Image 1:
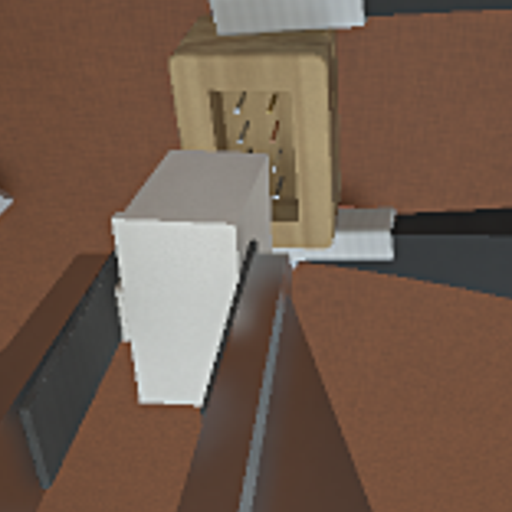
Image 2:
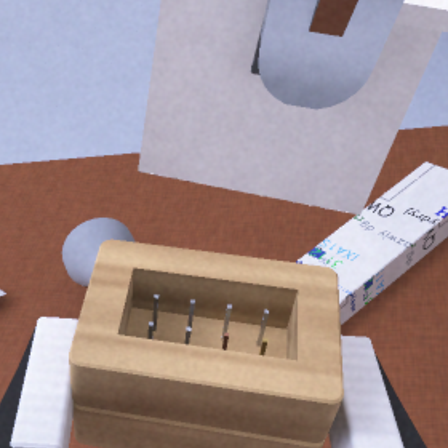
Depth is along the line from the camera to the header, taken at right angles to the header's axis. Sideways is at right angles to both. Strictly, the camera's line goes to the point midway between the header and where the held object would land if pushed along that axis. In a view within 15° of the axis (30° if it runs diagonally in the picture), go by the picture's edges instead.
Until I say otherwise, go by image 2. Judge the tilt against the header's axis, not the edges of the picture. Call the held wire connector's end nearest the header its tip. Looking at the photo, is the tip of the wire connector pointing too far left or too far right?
It's pointing too far left.

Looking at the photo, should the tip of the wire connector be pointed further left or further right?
It should be pointed further right.

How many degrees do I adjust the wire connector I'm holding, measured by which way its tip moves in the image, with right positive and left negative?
5°

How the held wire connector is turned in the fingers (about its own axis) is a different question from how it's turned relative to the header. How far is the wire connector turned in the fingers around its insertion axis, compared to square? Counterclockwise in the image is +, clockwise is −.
-2°

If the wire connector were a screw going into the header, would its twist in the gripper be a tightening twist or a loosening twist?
It would be a tightening twist of 2 degrees.

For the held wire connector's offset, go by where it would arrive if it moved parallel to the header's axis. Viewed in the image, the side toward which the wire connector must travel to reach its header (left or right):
Left

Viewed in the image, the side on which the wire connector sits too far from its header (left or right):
Right
